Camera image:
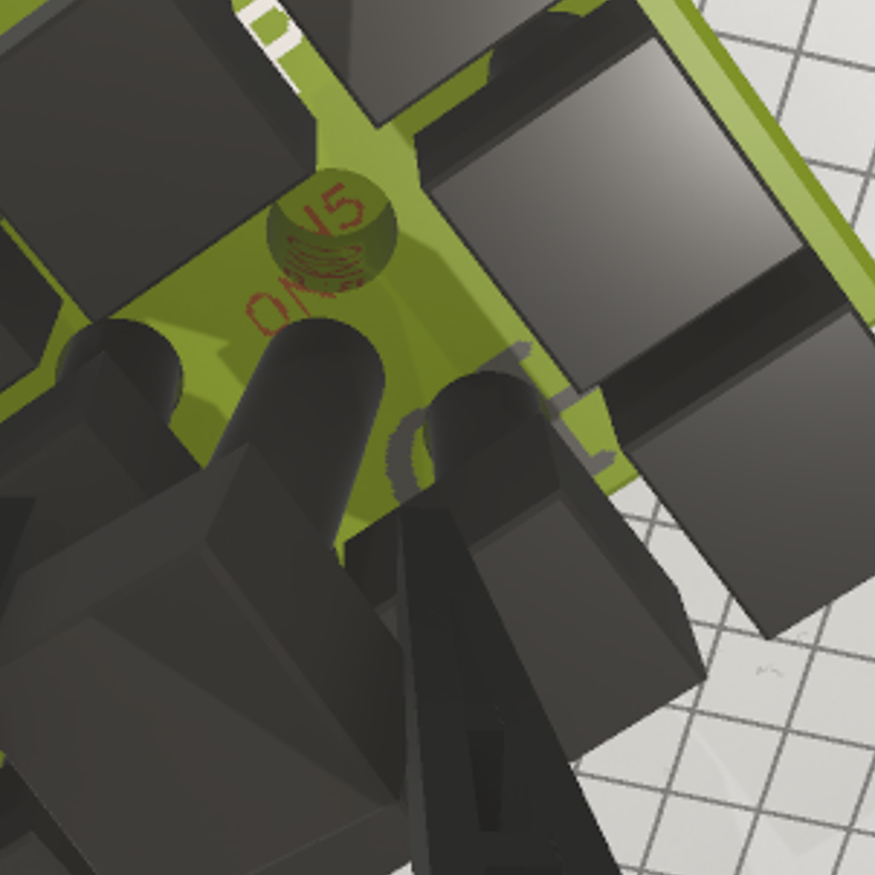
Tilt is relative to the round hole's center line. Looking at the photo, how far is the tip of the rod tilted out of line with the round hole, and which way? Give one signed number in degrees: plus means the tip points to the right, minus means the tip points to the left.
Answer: 10°

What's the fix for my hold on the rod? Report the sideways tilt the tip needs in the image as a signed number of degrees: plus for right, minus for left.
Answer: -10°

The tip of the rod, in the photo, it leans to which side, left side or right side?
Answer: right

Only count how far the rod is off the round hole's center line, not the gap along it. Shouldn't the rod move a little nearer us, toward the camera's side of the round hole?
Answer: Yes
